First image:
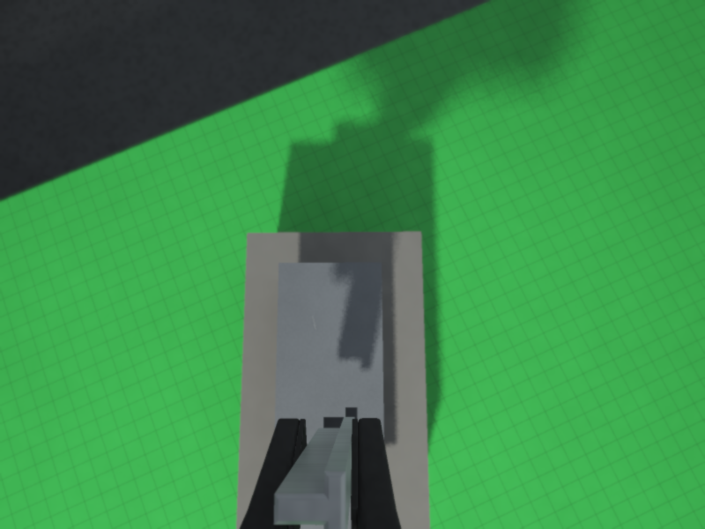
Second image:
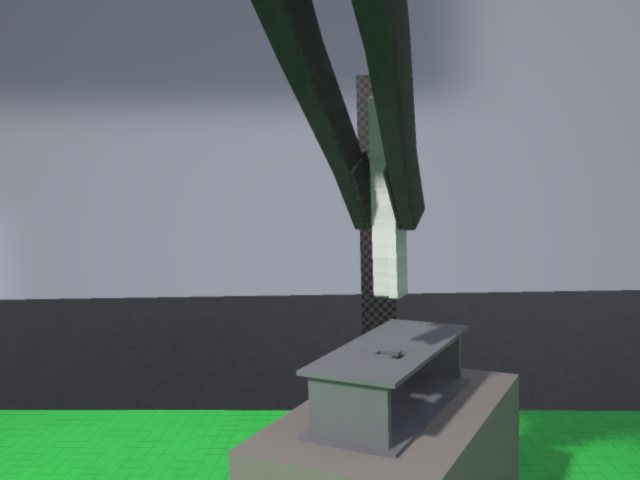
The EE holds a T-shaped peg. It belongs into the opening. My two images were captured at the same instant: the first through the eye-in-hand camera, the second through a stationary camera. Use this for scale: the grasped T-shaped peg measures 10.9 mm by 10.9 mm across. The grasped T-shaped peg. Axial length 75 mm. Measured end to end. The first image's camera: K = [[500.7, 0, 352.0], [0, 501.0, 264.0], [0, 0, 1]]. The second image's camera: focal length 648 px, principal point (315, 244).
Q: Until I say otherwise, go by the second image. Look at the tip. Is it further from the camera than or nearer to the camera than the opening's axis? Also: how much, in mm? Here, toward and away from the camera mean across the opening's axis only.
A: 0 mm

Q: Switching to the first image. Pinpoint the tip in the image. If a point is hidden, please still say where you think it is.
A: (336, 435)

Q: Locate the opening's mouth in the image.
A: (340, 424)

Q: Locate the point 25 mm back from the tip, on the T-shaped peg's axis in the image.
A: (331, 450)

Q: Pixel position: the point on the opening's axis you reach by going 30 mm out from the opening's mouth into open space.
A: (336, 438)

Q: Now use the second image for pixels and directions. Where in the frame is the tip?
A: (389, 296)

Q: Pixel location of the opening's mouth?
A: (391, 353)

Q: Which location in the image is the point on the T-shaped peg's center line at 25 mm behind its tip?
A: (387, 231)

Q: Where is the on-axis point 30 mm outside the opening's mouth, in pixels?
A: (389, 276)

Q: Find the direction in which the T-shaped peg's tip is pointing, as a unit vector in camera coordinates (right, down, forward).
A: [0.04, 0.99, 0.10]

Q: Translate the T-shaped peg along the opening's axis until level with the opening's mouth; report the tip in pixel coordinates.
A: (390, 353)

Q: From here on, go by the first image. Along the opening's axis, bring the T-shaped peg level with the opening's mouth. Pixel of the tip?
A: (339, 425)
